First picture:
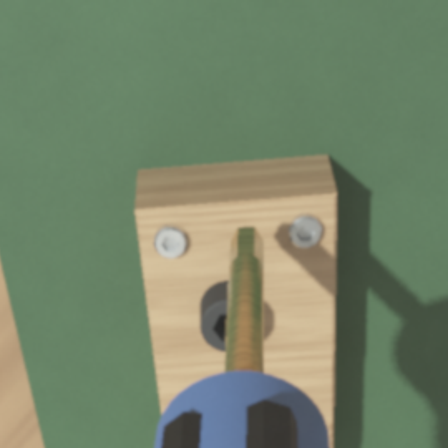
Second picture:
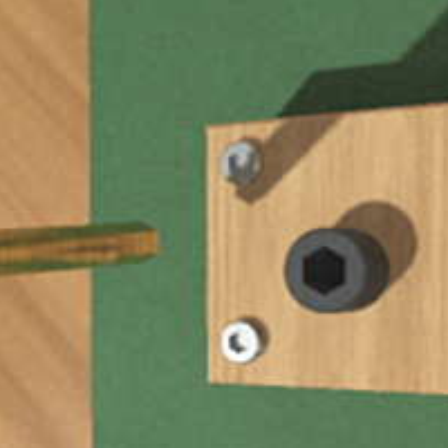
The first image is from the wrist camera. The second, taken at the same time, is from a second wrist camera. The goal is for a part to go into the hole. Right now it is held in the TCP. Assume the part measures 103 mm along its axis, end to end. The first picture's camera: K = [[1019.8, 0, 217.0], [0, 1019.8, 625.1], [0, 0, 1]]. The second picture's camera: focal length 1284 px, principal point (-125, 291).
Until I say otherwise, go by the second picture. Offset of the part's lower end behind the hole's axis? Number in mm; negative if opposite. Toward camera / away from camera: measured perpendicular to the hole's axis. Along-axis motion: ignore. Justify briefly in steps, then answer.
The second picture: tip at (143, 242), hole at (323, 270)
The first picture: tip at (247, 239), hole at (229, 327)
Let g be the gap along the axis, d the offset away from the second picture's camera, and s the offset downward in the second picture
s ≈ -3.0 mm
In the second picture it looks 21.3 mm out along the axis: 0.38 g + 0.93 d + 0.02 s = 21.3
In the first picture it looks -13.1 mm out along the axis: 0.5 g - 0.87 d - 0.03 s = -13.1
Solving: g = 7.9 mm, d = 19.7 mm
Final answer: 19.7

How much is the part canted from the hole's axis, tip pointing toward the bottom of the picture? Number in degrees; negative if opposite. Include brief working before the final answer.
Tip at (143, 242)
30 mm back along its center line: (1, 253)
If it were straight, that would be at (1, 237)
The difference has a component of 15.1 px toward the bottom of the picture
At about 9.33 px/mm, that's 15.1 / 9.33 = 1.6 mm
Its back end leans asin(1.6 / 30) = 3° that way, so its tip points toward the top of the picture
Final answer: -3

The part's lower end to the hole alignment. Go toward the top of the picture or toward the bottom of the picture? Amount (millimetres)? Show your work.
Tip at (143, 242), hole at (323, 270)
Gap along the axis ≈ 7.9 mm
Pushed straight in, it lands at (174, 243)
Its miss has a component of 24.4 px toward the top of the picture
Scale that way ≈ 8.05 px/mm
Offset = 24.4 / 8.05 = 3.0 mm
Final answer: down, 3.0 mm
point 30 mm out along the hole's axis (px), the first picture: (235, 427)
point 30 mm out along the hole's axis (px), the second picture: (205, 270)
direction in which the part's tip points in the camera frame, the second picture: [0.66, -0.07, 0.75]
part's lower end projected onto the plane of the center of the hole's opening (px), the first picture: (244, 217)
